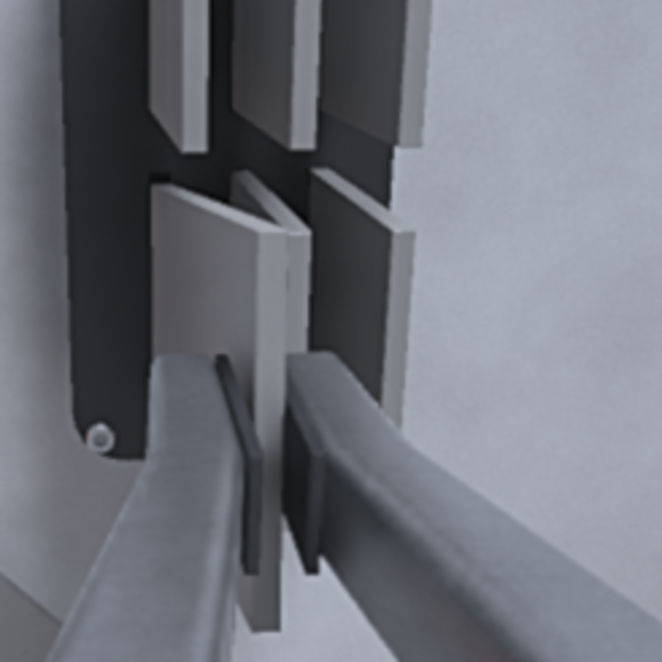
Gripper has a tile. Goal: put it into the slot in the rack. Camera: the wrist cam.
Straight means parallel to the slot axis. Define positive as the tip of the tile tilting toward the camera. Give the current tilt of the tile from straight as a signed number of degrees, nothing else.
-5

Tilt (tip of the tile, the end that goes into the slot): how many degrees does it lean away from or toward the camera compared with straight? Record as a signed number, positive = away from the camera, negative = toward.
5°

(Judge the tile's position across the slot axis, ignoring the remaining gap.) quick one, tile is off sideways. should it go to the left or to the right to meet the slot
to the right

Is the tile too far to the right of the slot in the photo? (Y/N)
N

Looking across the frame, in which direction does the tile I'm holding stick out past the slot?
To the left.

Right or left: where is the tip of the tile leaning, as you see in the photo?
left

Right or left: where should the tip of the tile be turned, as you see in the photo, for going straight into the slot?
right

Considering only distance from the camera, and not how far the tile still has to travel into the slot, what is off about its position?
It is too far from the camera
